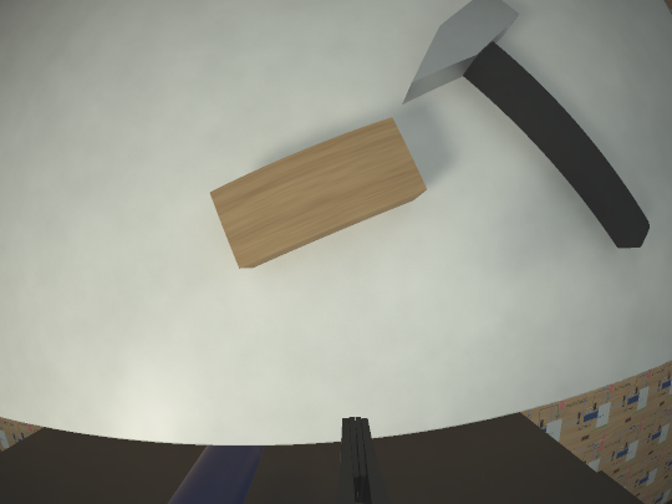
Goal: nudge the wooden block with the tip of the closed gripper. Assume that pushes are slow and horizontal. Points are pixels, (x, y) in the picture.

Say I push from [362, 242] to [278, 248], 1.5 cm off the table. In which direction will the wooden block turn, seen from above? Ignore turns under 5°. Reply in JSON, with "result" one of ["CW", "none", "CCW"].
{"result": "CW"}
